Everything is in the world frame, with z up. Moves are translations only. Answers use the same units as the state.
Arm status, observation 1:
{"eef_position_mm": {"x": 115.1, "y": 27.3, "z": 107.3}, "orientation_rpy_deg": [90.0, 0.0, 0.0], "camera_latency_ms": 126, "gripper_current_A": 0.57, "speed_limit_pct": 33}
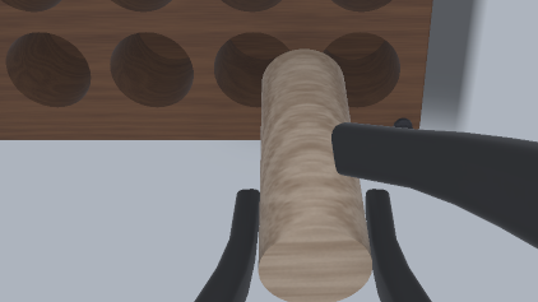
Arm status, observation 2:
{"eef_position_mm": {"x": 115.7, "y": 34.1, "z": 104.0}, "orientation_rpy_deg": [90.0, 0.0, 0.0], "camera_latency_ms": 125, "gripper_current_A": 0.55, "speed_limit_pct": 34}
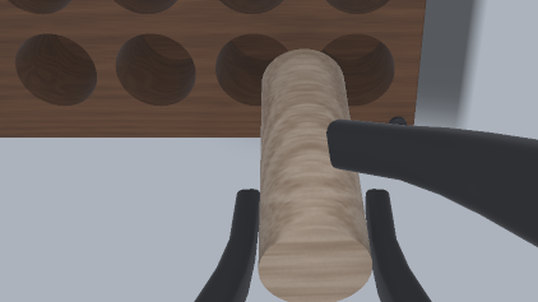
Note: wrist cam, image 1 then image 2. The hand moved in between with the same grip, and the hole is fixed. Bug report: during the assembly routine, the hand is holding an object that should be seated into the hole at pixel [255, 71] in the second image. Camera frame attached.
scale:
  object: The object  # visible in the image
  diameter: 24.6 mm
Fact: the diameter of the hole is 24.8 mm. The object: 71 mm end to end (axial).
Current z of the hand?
104.0 mm
